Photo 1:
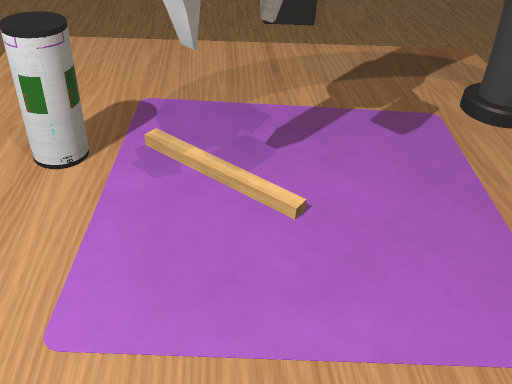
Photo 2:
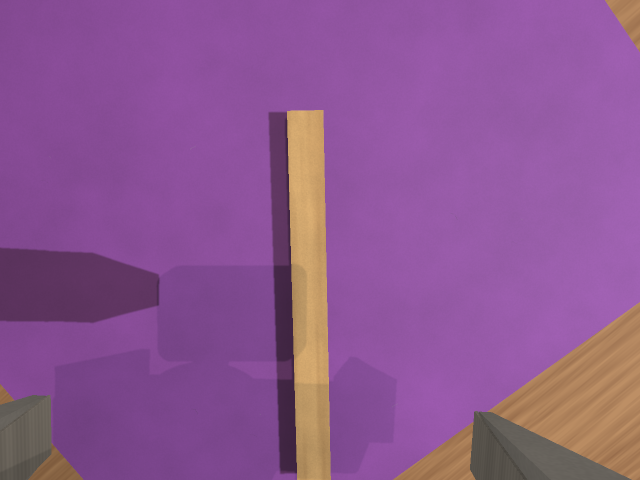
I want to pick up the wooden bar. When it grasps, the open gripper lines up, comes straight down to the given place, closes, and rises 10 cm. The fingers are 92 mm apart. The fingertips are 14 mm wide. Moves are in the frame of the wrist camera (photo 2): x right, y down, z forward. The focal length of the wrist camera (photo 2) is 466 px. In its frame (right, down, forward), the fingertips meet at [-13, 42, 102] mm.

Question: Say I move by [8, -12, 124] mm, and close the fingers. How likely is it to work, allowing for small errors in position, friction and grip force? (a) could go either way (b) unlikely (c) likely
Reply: b

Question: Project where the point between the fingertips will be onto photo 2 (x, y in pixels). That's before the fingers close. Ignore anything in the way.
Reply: [310, 302]
